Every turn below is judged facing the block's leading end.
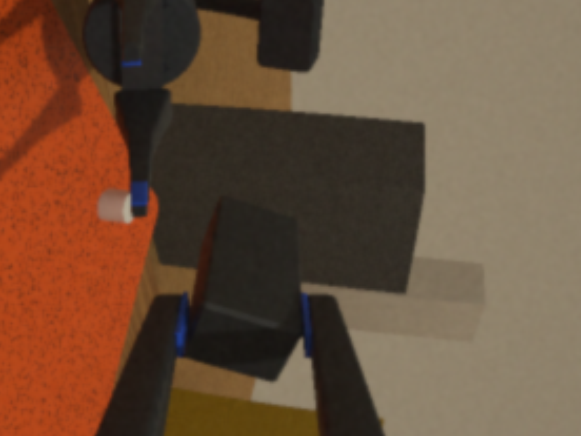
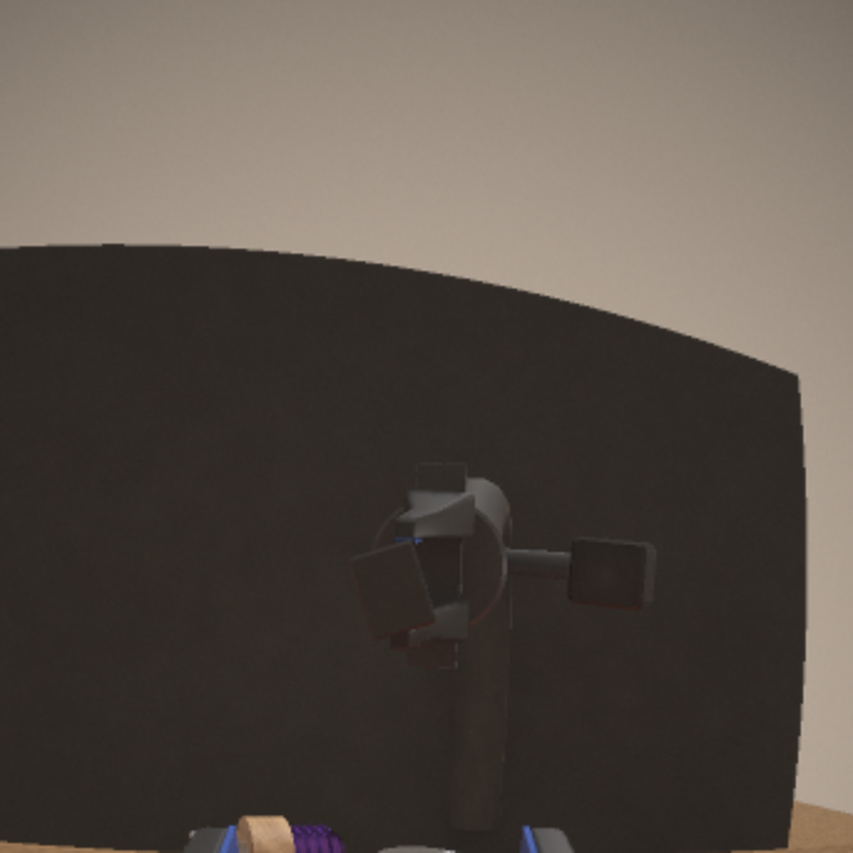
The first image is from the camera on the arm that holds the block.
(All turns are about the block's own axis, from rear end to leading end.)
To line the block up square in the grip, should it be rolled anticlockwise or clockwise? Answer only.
Clockwise
